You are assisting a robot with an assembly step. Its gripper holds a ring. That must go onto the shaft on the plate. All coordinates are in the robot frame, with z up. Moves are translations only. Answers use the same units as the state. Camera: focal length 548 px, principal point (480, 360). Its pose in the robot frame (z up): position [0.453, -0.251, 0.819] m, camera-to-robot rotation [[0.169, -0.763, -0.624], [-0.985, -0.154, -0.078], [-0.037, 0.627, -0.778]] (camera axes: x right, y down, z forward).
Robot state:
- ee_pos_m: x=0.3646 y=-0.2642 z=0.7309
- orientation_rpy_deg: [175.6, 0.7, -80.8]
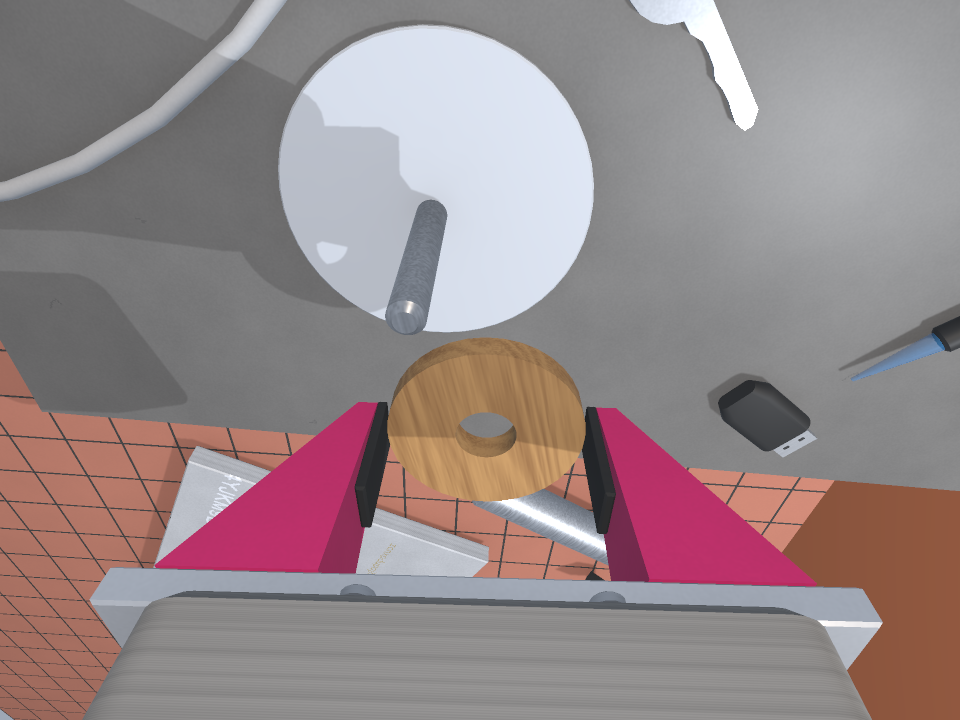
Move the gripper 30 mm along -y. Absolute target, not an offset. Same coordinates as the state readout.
x=0.3646 y=-0.2942 z=0.7309
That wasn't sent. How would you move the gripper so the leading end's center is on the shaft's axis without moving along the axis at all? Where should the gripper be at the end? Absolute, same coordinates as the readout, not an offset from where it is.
x=0.3863 y=-0.2430 z=0.7309
